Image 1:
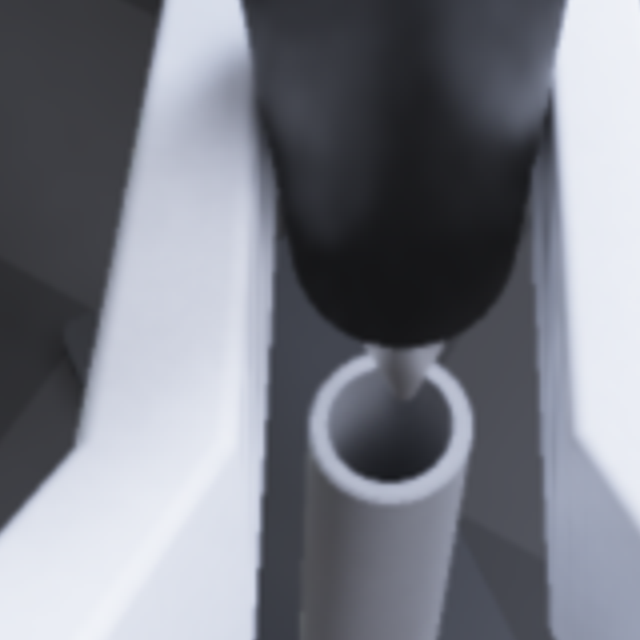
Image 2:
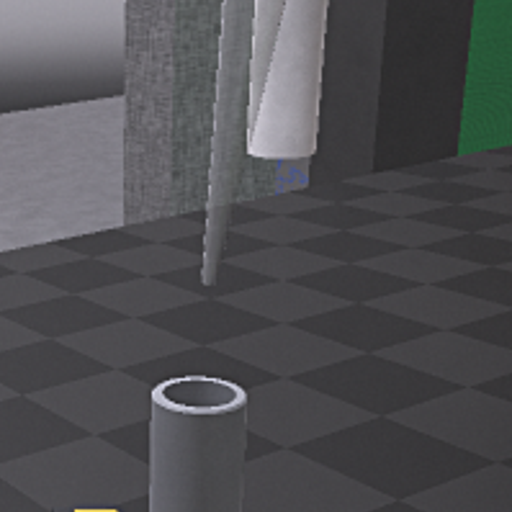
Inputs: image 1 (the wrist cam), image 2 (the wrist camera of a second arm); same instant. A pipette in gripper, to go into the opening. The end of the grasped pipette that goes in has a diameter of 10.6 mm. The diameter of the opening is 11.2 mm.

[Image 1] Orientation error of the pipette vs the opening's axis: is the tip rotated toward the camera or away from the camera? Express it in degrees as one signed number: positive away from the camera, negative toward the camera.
16
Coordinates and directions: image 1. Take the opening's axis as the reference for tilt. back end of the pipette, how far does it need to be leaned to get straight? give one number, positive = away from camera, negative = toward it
+16°
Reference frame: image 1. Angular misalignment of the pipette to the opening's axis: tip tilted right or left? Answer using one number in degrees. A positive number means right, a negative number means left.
1
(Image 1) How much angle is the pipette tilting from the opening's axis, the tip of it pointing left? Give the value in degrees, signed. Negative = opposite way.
-1
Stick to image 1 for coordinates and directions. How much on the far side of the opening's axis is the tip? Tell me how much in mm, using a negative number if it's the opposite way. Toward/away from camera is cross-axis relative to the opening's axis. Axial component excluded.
-4
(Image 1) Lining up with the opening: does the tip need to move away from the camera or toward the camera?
away
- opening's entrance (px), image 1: (390, 424)
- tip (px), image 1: (404, 387)
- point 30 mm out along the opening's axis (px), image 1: (407, 265)
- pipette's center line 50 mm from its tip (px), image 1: (404, 252)
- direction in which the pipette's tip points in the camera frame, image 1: [-0.11, 0.34, 0.94]
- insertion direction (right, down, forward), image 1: [-0.14, 0.57, 0.81]
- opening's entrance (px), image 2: (199, 393)
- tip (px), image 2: (208, 284)
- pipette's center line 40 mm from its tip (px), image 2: (251, 18)
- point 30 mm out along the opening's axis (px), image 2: (205, 205)
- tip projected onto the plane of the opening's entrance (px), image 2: (204, 383)
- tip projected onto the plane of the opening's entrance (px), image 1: (394, 467)
